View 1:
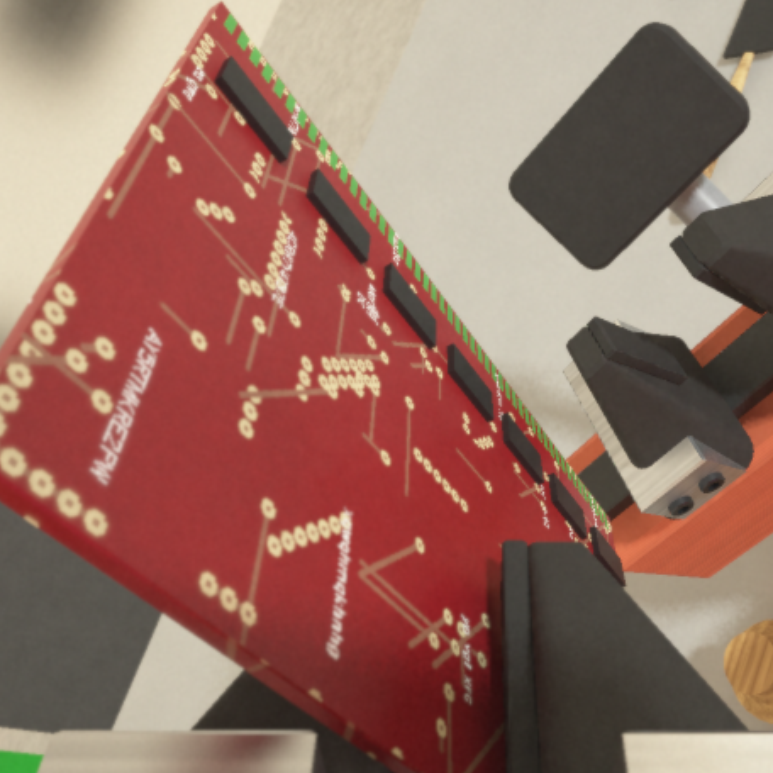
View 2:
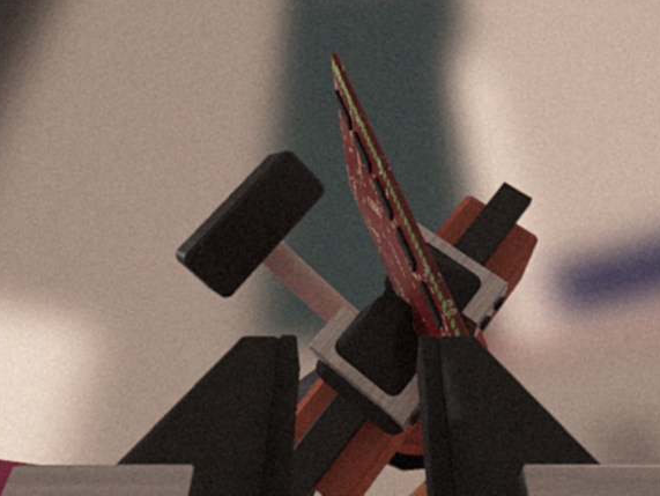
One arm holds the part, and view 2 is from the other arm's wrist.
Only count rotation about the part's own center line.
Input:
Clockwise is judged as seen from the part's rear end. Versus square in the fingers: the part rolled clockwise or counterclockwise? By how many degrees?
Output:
counterclockwise, 30.3 degrees
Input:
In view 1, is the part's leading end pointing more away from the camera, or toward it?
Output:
away
